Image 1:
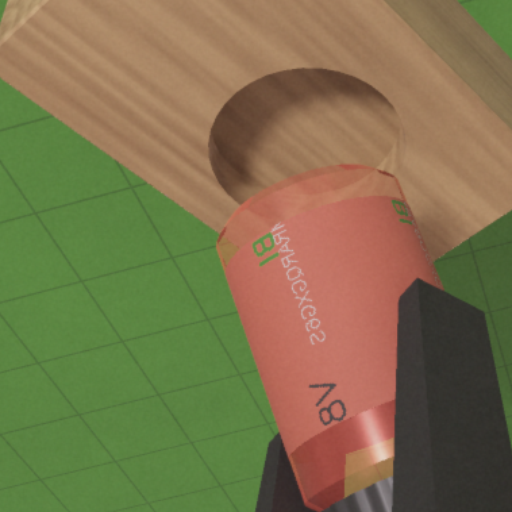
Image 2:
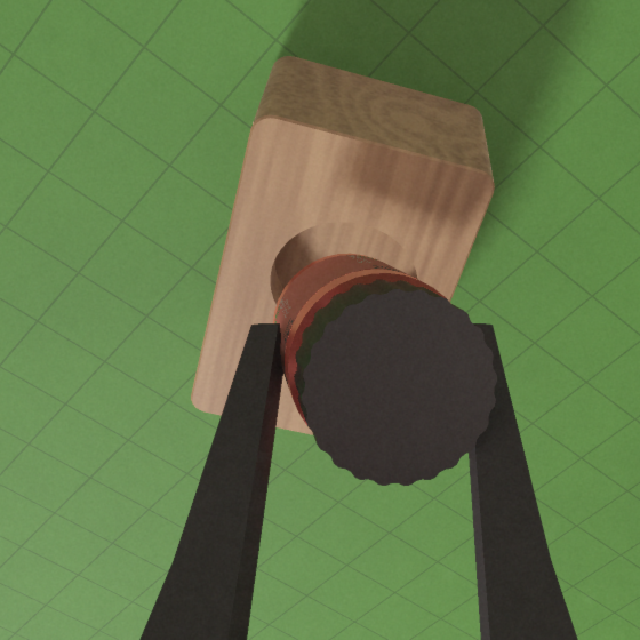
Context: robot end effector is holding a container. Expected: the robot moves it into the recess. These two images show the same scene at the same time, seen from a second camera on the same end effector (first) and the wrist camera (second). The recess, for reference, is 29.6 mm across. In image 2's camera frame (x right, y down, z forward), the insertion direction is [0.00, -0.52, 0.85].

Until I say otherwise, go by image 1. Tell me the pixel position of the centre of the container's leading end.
(305, 206)

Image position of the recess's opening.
(308, 151)

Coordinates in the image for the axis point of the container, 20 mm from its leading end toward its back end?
(353, 334)

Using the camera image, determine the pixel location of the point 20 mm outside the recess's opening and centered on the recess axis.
(314, 241)

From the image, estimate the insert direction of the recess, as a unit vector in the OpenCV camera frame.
[-0.11, -0.68, 0.72]

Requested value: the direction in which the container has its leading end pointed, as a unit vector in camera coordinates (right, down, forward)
[-0.36, -0.88, 0.31]

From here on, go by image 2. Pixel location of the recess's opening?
(344, 285)

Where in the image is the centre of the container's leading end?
(345, 324)

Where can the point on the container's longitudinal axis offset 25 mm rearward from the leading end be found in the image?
(366, 348)

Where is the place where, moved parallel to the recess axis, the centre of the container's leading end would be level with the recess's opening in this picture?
(348, 287)

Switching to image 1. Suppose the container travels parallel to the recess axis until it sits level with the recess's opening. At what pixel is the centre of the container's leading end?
(302, 153)

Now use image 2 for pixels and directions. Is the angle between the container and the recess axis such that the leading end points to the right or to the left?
left

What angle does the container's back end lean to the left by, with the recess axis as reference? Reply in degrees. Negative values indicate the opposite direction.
-8.6

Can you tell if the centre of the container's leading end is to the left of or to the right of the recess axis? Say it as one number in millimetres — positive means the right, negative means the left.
0.9

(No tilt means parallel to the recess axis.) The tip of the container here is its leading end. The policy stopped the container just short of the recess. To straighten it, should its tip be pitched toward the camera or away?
Its tip should be pitched toward the camera.

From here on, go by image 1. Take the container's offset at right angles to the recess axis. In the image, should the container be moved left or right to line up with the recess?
Right
